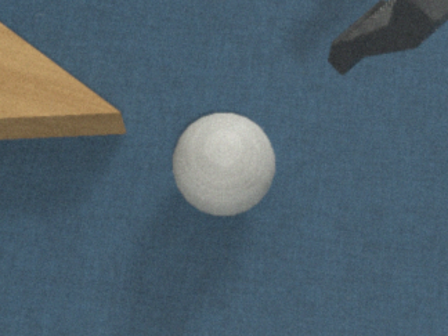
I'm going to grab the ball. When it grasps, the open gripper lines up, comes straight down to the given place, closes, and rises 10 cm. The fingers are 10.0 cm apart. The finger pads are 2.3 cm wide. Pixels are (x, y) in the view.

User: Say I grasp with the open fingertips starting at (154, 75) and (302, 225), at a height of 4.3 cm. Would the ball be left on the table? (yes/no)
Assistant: yes
